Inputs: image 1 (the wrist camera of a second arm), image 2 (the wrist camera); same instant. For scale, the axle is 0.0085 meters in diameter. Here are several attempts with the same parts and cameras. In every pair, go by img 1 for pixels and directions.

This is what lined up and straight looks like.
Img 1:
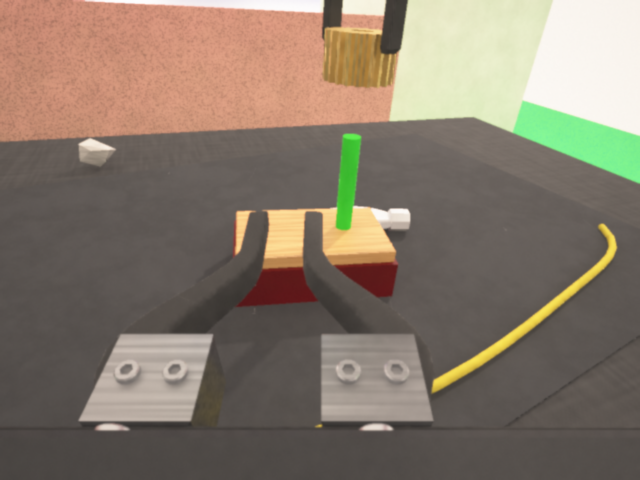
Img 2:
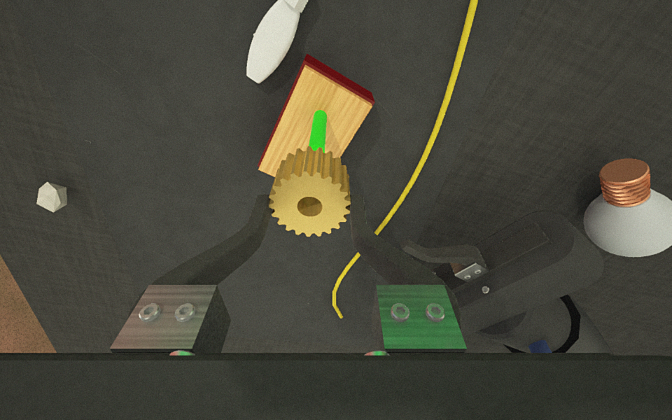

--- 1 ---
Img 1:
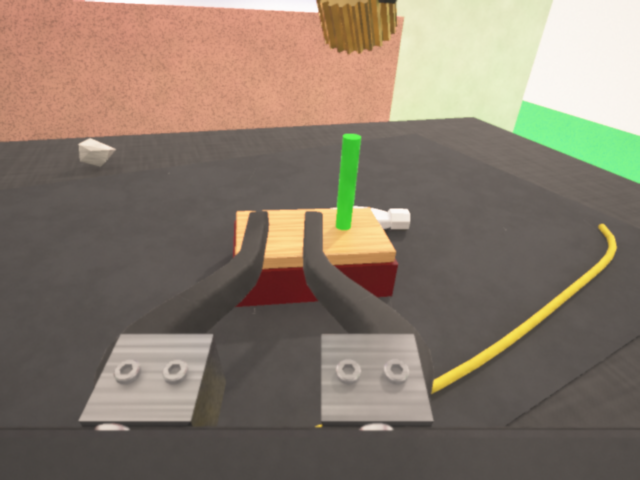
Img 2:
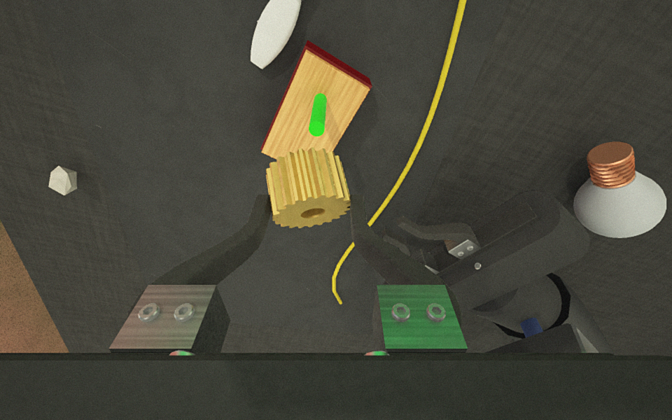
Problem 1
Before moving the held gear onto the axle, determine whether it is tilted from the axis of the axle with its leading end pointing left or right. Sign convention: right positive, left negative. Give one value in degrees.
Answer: 11.9
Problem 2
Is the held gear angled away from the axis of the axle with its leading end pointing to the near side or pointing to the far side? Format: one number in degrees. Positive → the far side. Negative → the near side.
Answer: 30.5
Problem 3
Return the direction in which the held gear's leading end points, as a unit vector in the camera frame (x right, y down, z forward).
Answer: [0.20, 0.49, 0.85]
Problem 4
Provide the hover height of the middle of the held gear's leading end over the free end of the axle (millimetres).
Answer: 44.2 mm

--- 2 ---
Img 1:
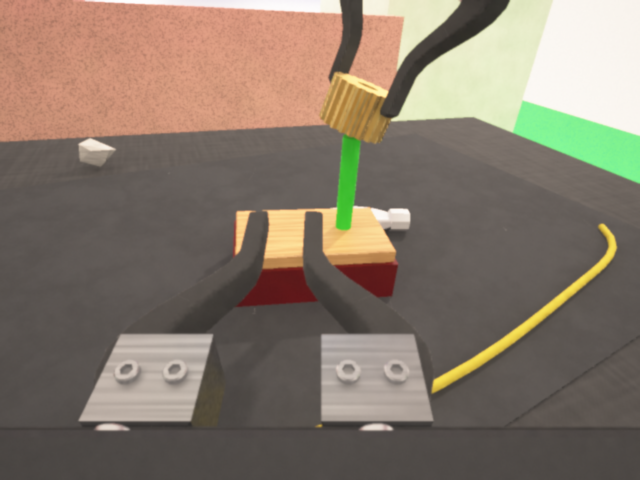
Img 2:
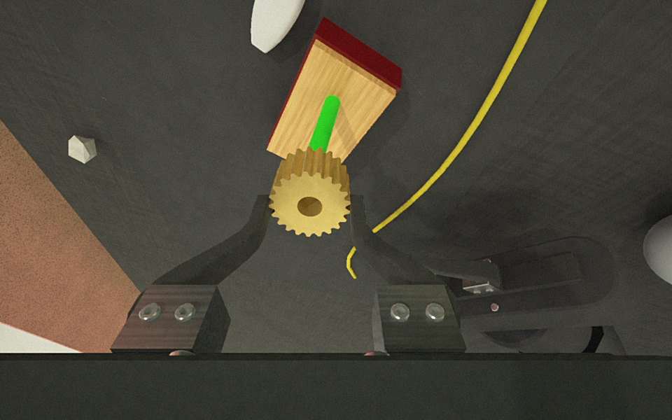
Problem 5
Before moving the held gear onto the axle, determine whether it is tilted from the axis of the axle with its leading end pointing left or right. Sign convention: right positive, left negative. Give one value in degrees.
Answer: -17.4
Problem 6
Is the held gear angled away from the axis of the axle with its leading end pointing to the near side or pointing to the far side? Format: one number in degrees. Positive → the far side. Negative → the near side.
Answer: -2.7
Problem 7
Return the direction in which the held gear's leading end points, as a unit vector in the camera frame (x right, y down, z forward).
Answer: [-0.35, 0.81, 0.47]
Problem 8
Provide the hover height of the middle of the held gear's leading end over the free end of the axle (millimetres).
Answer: 4.8 mm
